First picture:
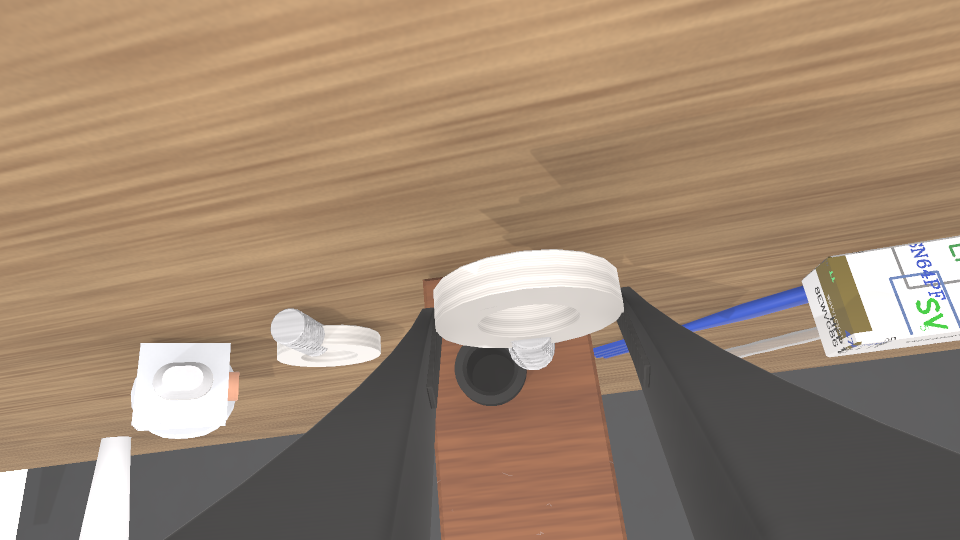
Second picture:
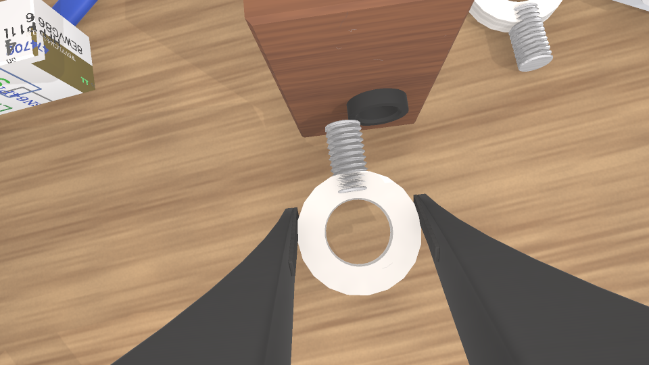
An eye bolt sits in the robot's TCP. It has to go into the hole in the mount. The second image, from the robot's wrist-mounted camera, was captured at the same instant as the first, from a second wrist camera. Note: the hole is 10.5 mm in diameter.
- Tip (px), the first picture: (532, 348)
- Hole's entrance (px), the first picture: (490, 367)
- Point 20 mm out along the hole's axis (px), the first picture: (482, 348)
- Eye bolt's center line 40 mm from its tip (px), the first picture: (523, 280)
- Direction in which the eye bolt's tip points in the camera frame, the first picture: [0.12, 0.39, 0.91]
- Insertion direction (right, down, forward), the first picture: [0.09, 0.34, 0.94]
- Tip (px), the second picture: (342, 124)
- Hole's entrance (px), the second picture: (378, 115)
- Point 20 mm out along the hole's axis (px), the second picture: (388, 190)
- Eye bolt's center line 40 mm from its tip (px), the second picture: (364, 275)
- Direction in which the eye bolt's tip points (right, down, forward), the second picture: [-0.14, -0.98, 0.12]
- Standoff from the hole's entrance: 0.4 mm
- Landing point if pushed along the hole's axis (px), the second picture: (342, 123)
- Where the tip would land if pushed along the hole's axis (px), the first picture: (532, 348)
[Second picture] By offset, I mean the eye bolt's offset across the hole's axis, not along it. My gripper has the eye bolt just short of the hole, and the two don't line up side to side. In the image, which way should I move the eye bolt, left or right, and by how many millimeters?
Right, 9.7 mm
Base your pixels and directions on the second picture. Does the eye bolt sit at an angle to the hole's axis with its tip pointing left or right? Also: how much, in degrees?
Left, 1°
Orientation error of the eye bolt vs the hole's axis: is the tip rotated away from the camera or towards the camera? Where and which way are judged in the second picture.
Towards
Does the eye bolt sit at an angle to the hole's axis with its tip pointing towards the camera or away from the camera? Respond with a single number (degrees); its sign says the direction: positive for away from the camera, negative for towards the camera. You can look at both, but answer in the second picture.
-3
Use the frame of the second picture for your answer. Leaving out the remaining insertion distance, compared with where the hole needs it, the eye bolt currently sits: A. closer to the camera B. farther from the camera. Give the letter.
B
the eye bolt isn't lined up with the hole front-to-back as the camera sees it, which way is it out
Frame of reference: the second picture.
back, away from the camera
